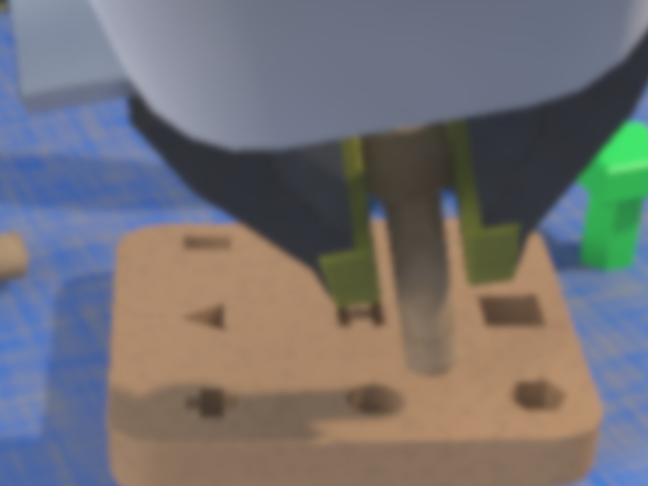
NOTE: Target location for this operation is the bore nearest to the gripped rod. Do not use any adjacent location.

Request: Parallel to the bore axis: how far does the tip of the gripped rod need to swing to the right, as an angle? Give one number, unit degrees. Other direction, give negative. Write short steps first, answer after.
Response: Tip at (434, 364)
50 mm back along its center line: (404, 140)
If it were straight, that would be at (454, 137)
The difference has a component of 49.8 px to the left
At about 5.39 px/mm, that's 49.8 / 5.39 = 9.2 mm
Its top leans asin(9.2 / 50) = 11° that way, so its tip points to the right
So: -11
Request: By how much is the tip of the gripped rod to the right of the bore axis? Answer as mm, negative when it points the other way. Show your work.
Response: Tip at (434, 364), bore at (374, 399)
Gap along the axis ≈ 8.5 mm
Pushed straight in, it lands at (430, 398)
Its miss has a component of 56.1 px to the right
Scale that way ≈ 4.77 px/mm
Offset = 56.1 / 4.77 = 11.8 mm
So: 11.8
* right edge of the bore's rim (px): (402, 400)
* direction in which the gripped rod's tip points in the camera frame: [0.19, 0.75, 0.64]
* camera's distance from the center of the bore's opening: 33.9 cm
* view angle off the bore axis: 56 degrees
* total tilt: 11 degrees
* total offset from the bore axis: 11.8 mm
